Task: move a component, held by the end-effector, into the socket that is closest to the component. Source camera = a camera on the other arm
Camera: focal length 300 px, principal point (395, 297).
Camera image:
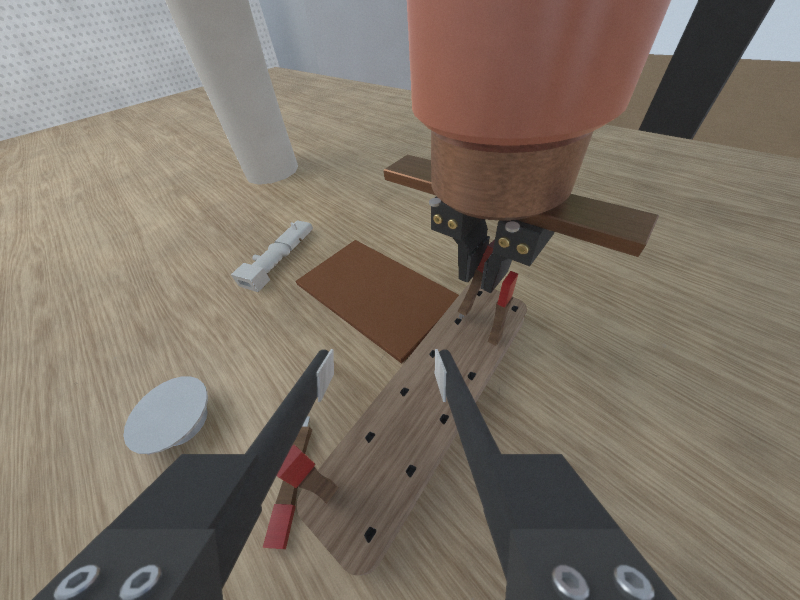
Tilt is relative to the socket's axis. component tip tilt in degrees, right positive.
-13
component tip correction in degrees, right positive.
13
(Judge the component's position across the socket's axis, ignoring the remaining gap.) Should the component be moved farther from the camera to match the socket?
No
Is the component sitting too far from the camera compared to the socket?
Yes
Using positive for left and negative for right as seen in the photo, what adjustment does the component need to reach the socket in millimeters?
+1.9 mm
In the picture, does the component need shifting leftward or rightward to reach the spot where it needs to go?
It needs shifting leftward.
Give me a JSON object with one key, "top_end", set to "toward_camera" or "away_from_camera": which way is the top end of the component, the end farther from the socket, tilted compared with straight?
{"top_end": "away_from_camera"}
